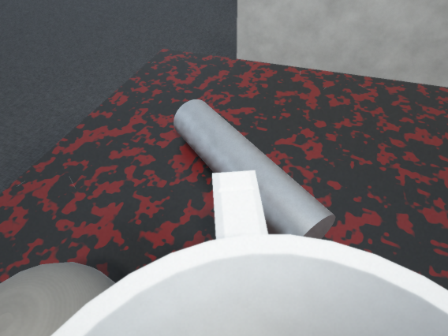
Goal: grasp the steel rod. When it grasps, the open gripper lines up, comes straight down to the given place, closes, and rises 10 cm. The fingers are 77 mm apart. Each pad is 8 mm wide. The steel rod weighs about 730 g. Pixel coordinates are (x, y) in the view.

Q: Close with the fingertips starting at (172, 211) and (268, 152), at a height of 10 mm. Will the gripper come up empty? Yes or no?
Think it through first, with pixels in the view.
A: Way in: clear.
The fingers overlap it by 21 mm from their tips.
Width at the pads: 31 mm
Once gripped, the pads press on it head-on.
Weight: about 730 g
Center of mass: (240, 165), 1 mm horizontally from the middle of where it's gripped
The pads can hold that.
Answer: No
